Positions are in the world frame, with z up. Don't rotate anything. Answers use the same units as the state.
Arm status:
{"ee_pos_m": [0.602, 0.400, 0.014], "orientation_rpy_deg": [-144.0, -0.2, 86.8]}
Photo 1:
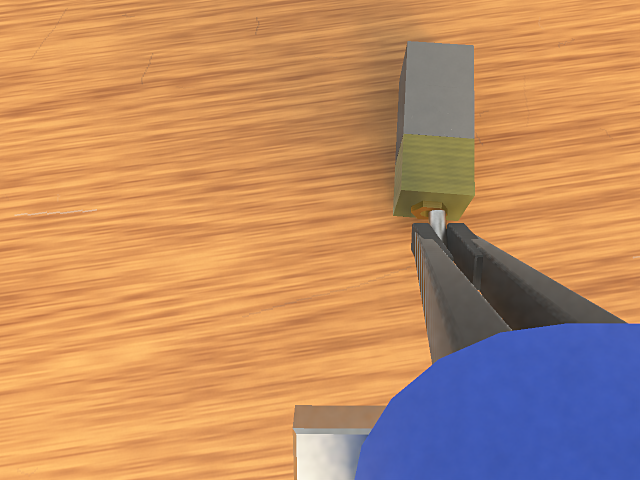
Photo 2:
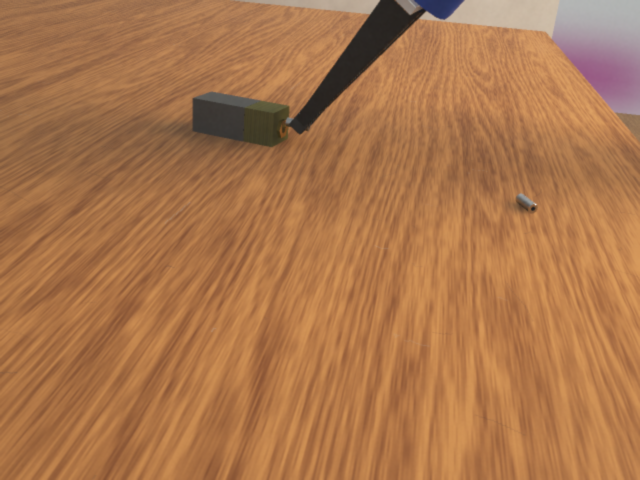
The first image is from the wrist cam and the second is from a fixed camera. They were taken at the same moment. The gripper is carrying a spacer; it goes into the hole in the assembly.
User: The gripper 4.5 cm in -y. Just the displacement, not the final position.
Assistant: [0.000, -0.045, 0.000]
